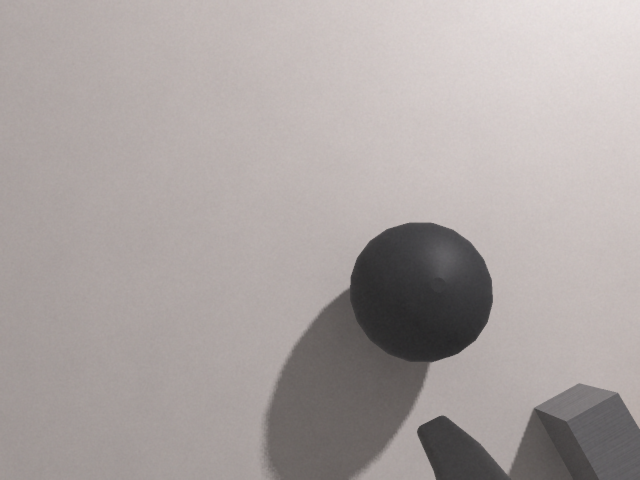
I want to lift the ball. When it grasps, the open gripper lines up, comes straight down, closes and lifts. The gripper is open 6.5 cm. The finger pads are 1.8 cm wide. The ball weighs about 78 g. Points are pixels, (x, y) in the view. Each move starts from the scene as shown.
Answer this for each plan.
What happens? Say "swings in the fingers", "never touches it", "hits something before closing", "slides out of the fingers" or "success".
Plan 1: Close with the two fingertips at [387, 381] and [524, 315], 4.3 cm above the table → slides out of the fingers
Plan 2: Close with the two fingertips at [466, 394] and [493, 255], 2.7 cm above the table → slides out of the fingers
